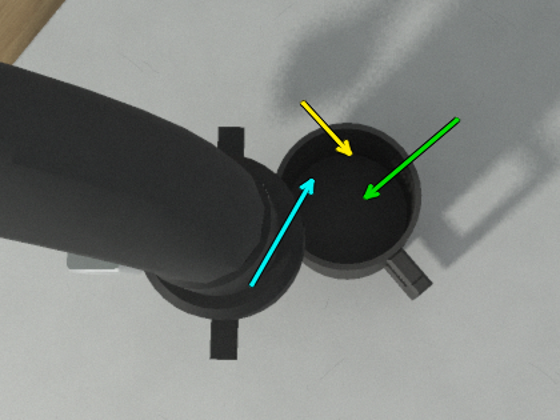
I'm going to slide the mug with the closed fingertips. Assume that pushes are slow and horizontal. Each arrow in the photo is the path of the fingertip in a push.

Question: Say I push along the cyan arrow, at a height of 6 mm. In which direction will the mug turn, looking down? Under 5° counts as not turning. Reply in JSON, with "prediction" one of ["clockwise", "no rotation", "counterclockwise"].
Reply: {"prediction": "clockwise"}
